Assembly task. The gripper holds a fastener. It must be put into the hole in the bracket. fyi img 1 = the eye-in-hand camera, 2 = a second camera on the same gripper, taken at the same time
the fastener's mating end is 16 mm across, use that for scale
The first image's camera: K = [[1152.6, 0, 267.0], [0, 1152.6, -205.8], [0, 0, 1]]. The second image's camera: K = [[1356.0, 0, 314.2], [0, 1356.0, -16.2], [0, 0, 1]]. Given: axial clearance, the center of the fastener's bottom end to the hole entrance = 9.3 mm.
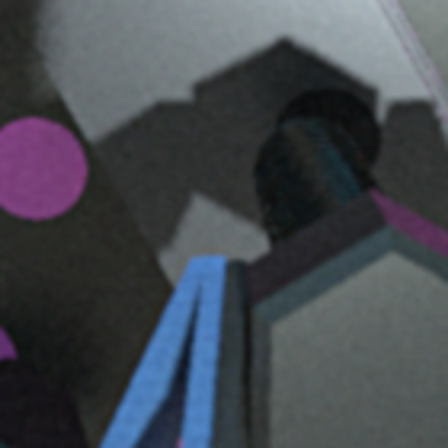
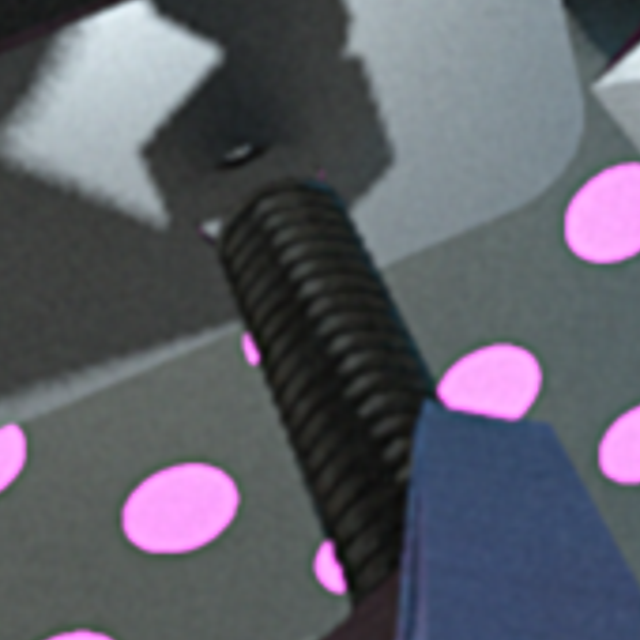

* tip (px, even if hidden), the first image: [306, 170]
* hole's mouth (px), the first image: [327, 139]
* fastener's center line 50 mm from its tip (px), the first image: [370, 335]
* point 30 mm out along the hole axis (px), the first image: [331, 233]
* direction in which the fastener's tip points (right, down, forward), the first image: [-0.09, 0.00, 1.00]
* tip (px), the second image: [279, 226]
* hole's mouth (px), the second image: [261, 202]
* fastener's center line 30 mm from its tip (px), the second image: [375, 441]
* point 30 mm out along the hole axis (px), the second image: [333, 372]
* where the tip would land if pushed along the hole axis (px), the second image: [259, 180]
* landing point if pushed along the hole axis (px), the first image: [307, 144]
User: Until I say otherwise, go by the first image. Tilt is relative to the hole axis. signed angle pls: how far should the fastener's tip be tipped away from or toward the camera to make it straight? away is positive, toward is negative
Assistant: -5°
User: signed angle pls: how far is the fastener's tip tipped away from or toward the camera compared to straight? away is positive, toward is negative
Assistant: +5°
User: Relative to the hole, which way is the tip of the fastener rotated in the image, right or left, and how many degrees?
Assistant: Left, 7 degrees
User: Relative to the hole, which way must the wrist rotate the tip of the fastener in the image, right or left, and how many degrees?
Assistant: Right, 7 degrees
